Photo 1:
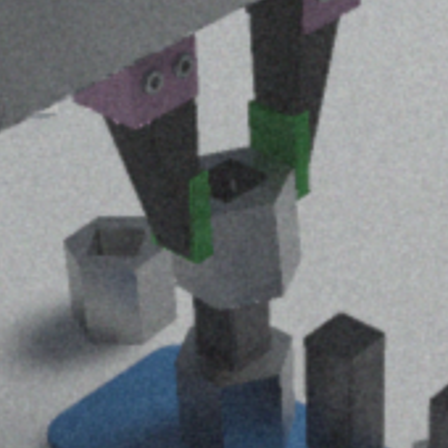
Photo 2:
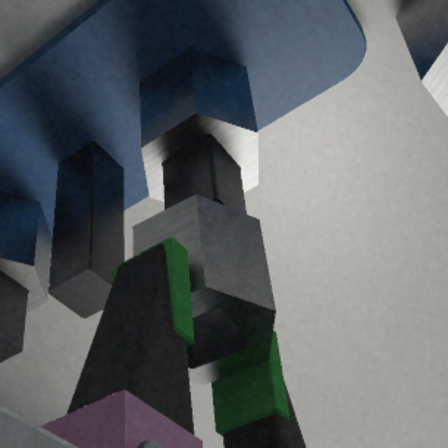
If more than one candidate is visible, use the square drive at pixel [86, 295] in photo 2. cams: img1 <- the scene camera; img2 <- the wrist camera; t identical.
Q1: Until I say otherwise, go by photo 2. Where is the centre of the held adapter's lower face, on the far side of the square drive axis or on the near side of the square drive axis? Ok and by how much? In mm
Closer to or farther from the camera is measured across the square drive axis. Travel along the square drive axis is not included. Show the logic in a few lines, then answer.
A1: Photo 2: leading end at (195, 248), square drive at (86, 295)
Photo 1: leading end at (239, 273), square drive at (344, 335)
Let g be the gap along the axis, d the offset away from photo 2's camera, and s the offset to the right in photo 2
s ≈ 23.2 mm
In photo 2 it looks -10.2 mm out along the axis: 0.77 g + 0.64 d - 0.06 s = -10.2
In photo 1 it looks -22.8 mm across the axis (right is positive): 0.97 d - 0.23 s = -22.8
Solving: g = 3.5 mm, d = -18.0 mm
So: 18.0 mm to the near side
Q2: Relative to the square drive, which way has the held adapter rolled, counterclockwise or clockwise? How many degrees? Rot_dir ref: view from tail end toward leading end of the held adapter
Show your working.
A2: Across its leading end, its midline runs from (139, 274) to (255, 220)
Matched to the square drive, that would run from (143, 277) to (252, 216)
So it's rolled about 5° clockwise
So: 5° clockwise
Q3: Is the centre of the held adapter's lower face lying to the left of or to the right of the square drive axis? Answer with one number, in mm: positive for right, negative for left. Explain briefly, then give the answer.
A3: Leading end at (195, 248), square drive at (86, 295)
Gap along the axis ≈ 3.4 mm
Pushed straight on, it lands at (194, 236)
Its miss has a component of 108.4 px right
Scale that way ≈ 4.67 px/mm
Offset = 108.4 / 4.67 = 23.2 mm
So: +23.2
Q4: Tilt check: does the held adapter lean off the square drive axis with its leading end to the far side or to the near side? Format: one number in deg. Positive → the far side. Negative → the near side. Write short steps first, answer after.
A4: Leading end at (195, 248)
20 mm back along its center line: (202, 324)
If it were straight, that would be at (201, 327)
The difference has a component of 3.4 px to the near side
At about 3.3 px/mm, that's 3.4 / 3.3 = 1.0 mm
Its tail end leans asin(1.0 / 20) = 3° that way, so its leading end points to the far side
So: +3
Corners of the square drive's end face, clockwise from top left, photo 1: (301, 338), (340, 310), (387, 333), (348, 362)
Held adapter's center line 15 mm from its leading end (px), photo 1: (232, 215)
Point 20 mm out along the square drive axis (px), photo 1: (343, 256)
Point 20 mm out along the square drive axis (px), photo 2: (84, 369)
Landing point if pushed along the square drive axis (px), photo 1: (239, 286)
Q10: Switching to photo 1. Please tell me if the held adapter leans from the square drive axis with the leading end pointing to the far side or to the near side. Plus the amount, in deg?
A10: 0°
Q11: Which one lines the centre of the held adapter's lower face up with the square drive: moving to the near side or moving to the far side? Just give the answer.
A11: Near side
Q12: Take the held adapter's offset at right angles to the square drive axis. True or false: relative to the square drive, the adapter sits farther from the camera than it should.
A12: True
